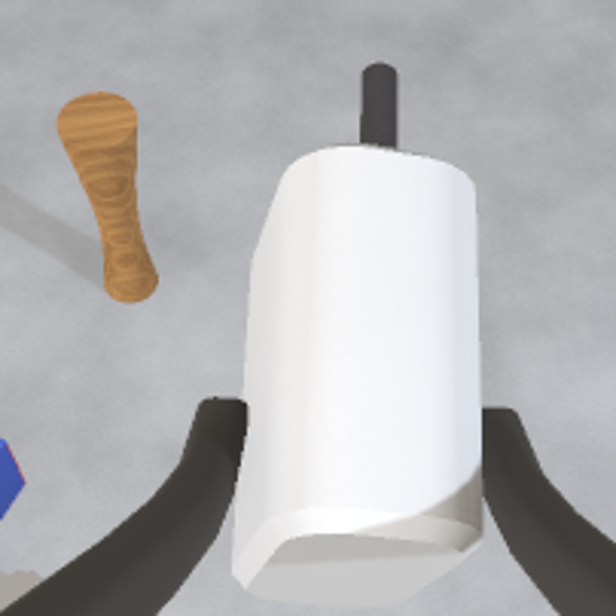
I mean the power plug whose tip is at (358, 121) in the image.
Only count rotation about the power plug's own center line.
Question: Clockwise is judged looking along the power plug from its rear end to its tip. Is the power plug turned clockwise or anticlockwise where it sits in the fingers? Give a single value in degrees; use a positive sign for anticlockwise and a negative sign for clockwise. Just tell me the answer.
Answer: -13

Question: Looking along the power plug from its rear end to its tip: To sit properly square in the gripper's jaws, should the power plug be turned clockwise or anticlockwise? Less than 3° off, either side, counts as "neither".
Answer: Anticlockwise

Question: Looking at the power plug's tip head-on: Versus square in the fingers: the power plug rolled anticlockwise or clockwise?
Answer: Anticlockwise

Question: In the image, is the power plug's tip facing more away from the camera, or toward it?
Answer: Away

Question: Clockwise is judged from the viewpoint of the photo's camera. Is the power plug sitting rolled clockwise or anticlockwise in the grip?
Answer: Clockwise
